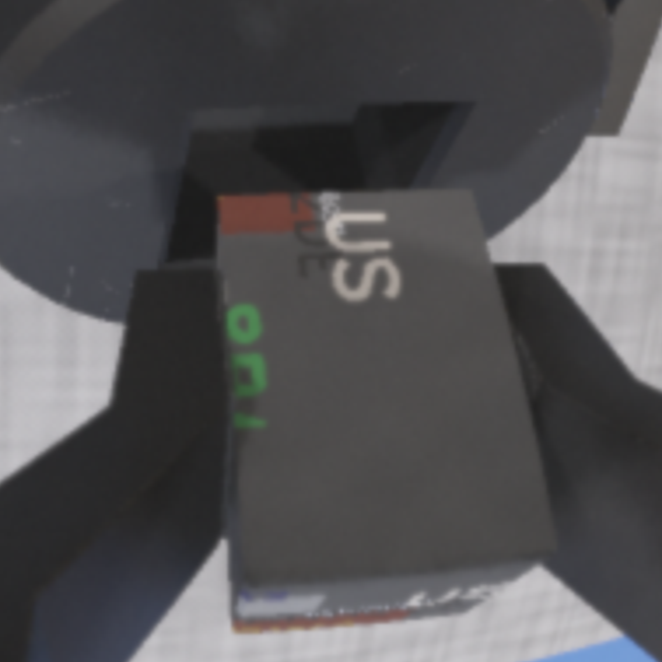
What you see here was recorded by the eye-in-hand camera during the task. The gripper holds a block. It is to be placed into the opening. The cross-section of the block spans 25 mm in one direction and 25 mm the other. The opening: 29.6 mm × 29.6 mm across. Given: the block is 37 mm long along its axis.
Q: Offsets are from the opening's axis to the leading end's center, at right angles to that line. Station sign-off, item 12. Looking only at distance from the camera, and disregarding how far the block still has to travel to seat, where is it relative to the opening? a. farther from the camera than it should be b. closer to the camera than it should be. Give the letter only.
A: b

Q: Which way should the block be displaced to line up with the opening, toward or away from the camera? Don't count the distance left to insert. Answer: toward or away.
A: away

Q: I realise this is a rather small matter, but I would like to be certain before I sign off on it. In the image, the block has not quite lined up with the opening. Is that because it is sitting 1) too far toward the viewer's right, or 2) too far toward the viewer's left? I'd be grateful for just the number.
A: 1

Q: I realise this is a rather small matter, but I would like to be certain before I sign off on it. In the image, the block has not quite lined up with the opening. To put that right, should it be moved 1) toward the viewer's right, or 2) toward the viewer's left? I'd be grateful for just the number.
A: 2

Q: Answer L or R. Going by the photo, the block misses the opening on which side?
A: R

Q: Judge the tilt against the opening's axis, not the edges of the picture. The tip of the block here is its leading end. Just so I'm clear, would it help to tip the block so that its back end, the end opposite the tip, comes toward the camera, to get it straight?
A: No

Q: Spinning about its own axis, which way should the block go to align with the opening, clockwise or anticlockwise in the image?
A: It should go clockwise.

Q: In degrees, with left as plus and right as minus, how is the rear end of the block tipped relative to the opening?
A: +6°
